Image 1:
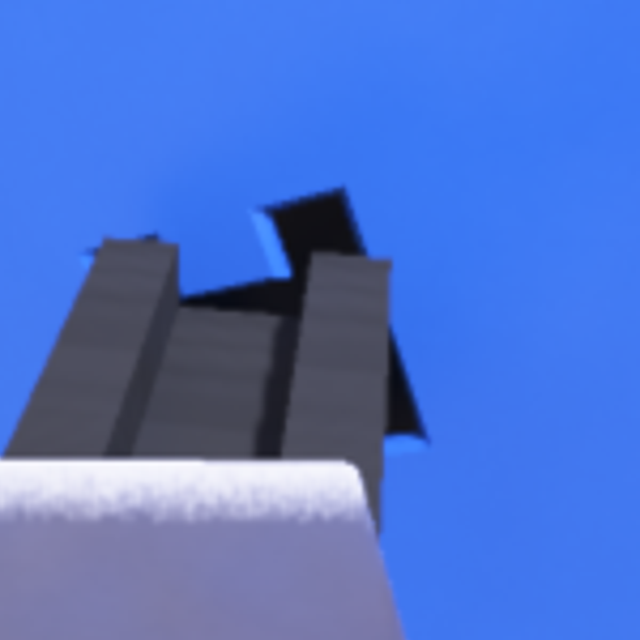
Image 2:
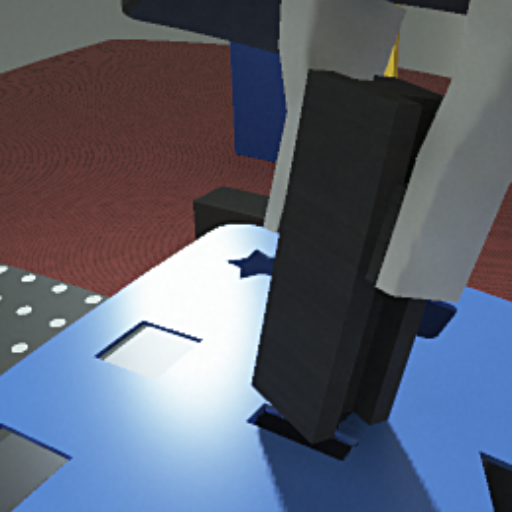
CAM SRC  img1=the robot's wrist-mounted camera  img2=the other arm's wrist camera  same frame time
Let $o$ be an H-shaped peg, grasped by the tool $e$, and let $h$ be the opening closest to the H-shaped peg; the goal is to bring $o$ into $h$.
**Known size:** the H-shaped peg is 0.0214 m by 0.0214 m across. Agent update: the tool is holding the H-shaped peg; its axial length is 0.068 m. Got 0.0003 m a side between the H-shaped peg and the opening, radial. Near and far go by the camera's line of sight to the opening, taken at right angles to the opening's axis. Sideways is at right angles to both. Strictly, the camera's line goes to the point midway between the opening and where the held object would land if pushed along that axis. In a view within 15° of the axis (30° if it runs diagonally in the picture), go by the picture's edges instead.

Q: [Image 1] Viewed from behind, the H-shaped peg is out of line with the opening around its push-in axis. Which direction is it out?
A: Clockwise
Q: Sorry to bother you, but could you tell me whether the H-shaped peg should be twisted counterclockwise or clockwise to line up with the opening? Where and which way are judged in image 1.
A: Counterclockwise
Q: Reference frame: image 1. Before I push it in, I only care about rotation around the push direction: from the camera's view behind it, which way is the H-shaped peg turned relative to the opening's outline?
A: Clockwise
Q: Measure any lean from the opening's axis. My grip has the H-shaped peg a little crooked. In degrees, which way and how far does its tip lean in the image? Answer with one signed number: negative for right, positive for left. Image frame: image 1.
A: 10°
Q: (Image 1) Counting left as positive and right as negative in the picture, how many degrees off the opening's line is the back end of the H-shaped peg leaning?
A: -10°
